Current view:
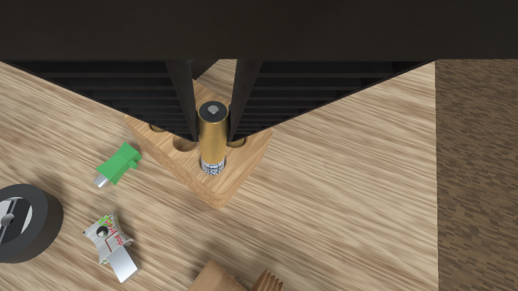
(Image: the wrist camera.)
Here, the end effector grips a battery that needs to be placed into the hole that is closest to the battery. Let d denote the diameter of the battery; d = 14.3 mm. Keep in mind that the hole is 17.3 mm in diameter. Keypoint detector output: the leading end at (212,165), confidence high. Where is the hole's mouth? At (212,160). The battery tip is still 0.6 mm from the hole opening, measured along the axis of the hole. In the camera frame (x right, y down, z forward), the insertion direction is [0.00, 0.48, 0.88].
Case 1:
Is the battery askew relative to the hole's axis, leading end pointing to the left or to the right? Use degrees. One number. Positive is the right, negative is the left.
1.1

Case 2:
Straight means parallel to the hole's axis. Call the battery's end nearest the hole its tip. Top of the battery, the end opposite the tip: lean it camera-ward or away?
Camera-ward

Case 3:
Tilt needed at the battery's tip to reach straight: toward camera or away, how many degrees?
Away, 4.0°

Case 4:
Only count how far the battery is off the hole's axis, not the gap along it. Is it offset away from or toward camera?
Toward

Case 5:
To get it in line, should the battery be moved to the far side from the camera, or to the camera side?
To the far side from the camera, 4 mm.
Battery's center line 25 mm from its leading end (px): (212,142)
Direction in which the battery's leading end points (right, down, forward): [0.01, 0.54, 0.84]
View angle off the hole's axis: 26.5°
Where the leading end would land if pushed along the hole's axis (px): (212,165)
